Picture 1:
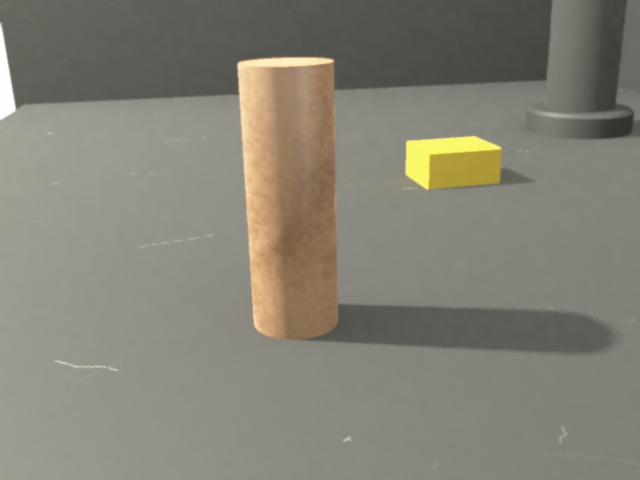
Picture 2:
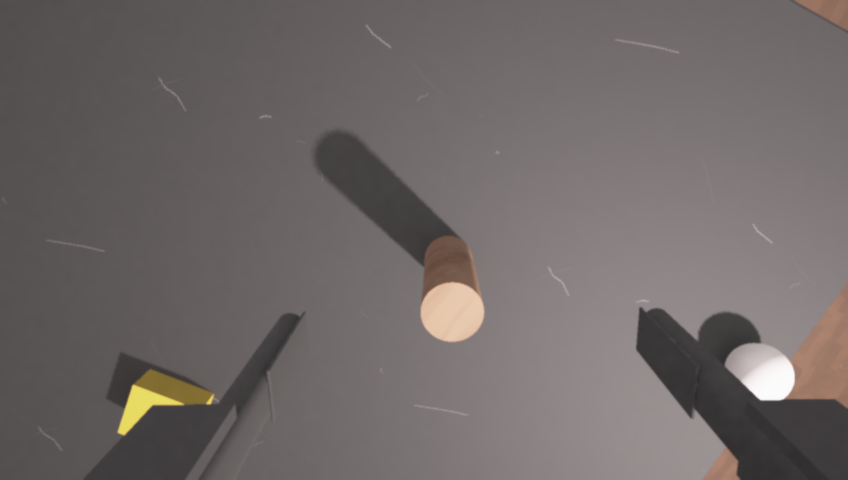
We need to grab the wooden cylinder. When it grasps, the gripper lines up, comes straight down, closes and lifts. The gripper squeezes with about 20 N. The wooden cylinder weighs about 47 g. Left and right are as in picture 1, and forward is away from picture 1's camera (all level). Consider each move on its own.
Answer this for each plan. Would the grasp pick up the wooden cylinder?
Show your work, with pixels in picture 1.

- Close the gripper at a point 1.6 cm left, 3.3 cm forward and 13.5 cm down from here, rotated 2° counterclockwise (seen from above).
Open fingertips: (156, 206) and (397, 154)
Their height above the table: 5.5 cm
Way in: clear.
The fingers overlap it by 4.1 cm from their tips.
Width at the pads: 3.2 cm
Once gripped, the pads press on it head-on.
Weight: about 47 g
Center of mass: (291, 199), 0.4 cm horizontally from the middle of where it's gripped
The pads can hold that.
Answer: Yes.

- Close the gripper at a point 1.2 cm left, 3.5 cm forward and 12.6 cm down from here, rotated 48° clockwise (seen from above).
Open fingertips: (162, 149) and (454, 153)
Their height above the table: 6.4 cm
Way in: clear.
The fingers overlap it by 3.2 cm from their tips.
Width at the pads: 3.2 cm
Once gripped, the pads press on it head-on.
Weight: about 47 g
Center of mass: (291, 199), 0.8 cm horizontally from the middle of where it's gripped
The pads can hold that.
Answer: Yes.

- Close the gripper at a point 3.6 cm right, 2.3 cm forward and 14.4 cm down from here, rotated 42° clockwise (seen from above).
Open fingertips: (287, 203) and (595, 203)
Their height above the table: 4.7 cm
Way in: a finger hits the wooden cylinder at (276, 64).
Answer: No.

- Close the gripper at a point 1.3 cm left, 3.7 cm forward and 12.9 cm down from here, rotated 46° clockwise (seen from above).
Open fingertips: (159, 157) and (449, 160)
Their height above the table: 6.1 cm
Way in: clear.
The fingers overlap it by 3.5 cm from their tips.
Width at the pads: 3.2 cm
Once gripped, the pads press on it about 10° from head-on.
Weight: about 47 g
Center of mass: (291, 199), 1.0 cm horizontally from the middle of where it's gripped
The pads can hold that.
Answer: Yes.

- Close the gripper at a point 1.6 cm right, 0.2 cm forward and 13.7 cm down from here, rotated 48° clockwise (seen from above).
Open fingertips: (228, 199) and (562, 209)
Their height above the table: 5.3 cm
Way in: clear.
The fingers overlap it by 4.4 cm from their tips.
They only catch its edge, so the first finger pushes it aside.
Answer: No.

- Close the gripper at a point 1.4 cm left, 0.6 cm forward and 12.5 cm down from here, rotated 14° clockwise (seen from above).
Open fingertips: (123, 186) and (438, 148)
Their height above the table: 6.5 cm
Way in: clear.
The fingers overlap it by 3.1 cm from their tips.
They meet a corner or a slope.
That's too steep for friction to hold.
Answer: No.
